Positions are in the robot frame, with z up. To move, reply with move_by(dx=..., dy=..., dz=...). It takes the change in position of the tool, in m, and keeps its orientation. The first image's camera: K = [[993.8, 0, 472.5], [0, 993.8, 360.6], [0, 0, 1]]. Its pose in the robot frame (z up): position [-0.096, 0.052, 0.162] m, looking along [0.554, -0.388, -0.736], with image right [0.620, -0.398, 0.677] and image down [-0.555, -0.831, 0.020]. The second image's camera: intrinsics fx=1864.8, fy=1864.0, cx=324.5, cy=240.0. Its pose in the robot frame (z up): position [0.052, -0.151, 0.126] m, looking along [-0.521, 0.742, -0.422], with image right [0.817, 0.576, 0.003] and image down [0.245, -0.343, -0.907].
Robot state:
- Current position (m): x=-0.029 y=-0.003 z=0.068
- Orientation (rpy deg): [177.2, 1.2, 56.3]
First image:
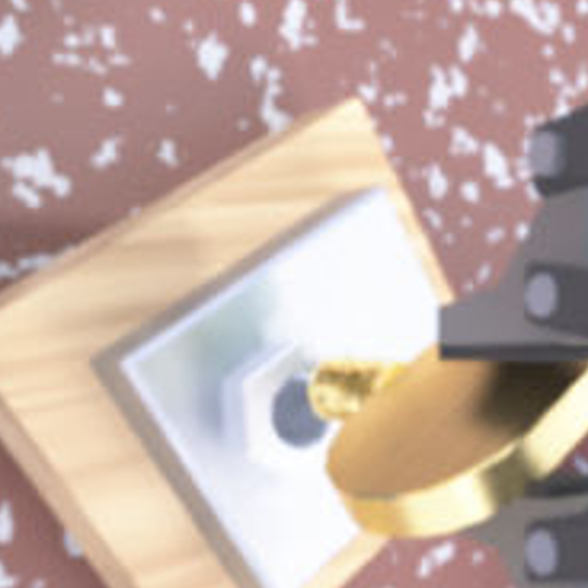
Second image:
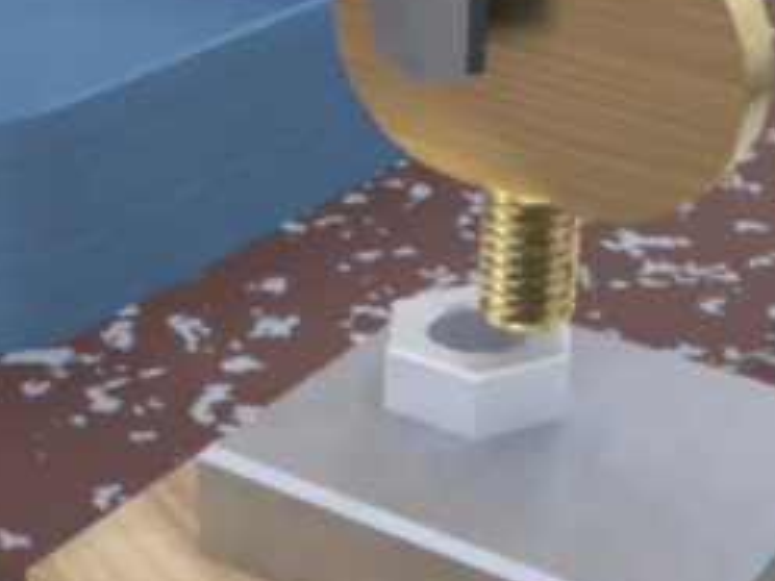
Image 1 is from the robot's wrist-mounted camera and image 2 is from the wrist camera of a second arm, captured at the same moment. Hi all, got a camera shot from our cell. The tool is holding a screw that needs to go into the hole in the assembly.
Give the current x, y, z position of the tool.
x=-0.029 y=-0.003 z=0.068
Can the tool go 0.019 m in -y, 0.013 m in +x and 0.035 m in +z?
move_by(dx=0.013, dy=-0.019, dz=0.035)
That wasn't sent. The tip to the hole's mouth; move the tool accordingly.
move_by(dx=-0.005, dy=-0.001, dz=-0.003)
